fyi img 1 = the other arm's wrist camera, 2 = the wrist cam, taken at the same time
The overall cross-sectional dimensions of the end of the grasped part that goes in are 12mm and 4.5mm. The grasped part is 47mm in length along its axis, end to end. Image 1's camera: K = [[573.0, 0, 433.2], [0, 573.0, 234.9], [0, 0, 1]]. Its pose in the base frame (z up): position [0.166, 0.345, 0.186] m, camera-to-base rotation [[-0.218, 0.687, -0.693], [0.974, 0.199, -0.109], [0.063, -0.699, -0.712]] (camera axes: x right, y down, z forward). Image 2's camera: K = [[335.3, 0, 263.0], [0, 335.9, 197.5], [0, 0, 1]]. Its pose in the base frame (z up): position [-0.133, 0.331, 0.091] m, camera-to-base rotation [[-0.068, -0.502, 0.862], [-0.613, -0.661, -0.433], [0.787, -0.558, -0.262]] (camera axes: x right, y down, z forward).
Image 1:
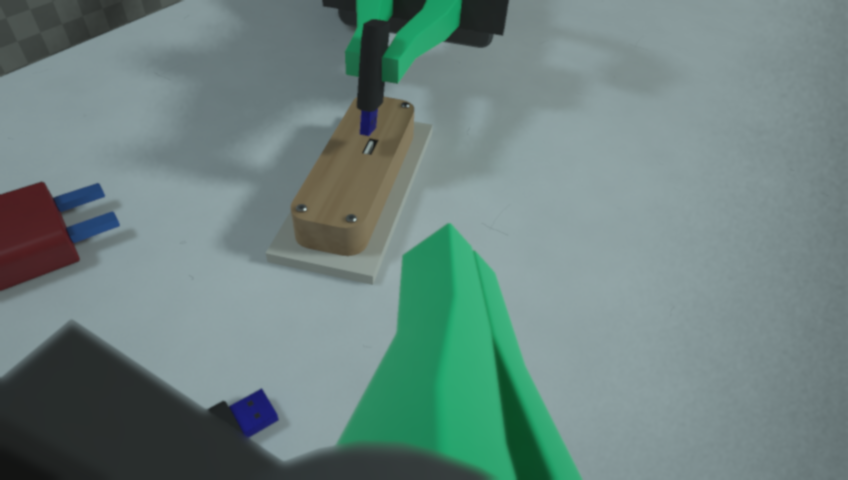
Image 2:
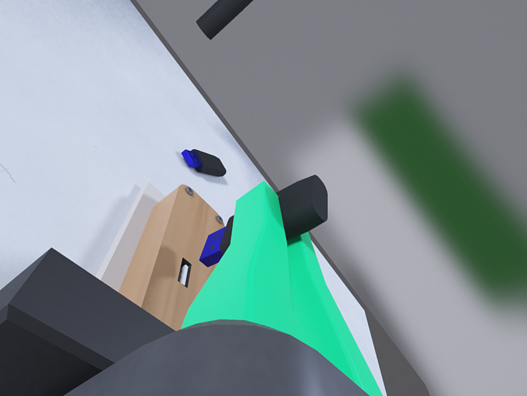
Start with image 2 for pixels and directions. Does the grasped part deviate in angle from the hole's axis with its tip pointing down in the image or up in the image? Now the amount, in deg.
up, 7 degrees

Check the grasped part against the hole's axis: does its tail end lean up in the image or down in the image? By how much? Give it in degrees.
down, 7 degrees

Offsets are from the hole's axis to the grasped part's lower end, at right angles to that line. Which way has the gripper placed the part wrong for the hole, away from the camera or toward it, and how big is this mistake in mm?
Away from the camera, 2.8 mm.

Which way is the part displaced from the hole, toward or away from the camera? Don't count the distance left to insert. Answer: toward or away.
away

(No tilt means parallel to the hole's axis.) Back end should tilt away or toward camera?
away

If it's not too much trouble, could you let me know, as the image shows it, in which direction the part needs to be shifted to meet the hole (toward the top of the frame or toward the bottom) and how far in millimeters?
Toward the bottom of the frame, 1.6 mm
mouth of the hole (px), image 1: x=370, y=146
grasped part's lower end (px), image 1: x=367, y=131
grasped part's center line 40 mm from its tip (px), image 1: x=375, y=40
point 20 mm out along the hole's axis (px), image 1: x=369, y=109
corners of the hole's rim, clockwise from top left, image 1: x=369, y=138, x=378, y=139, x=371, y=155, x=361, y=153
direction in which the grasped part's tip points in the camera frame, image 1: [-0.13, 0.86, 0.50]
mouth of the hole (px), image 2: x=185, y=272
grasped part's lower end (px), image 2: x=207, y=251
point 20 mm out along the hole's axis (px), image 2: x=227, y=242
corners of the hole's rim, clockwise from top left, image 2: x=182, y=257, x=191, y=264, x=187, y=288, x=177, y=280
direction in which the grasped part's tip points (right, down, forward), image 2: [-0.77, 0.41, 0.49]
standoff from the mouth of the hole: 10.6 mm
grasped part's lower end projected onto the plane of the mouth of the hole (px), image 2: x=186, y=266
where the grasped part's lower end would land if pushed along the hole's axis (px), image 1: x=368, y=150

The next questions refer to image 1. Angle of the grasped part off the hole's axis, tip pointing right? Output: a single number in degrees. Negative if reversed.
-5

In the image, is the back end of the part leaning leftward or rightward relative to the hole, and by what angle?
Rightward, 5°
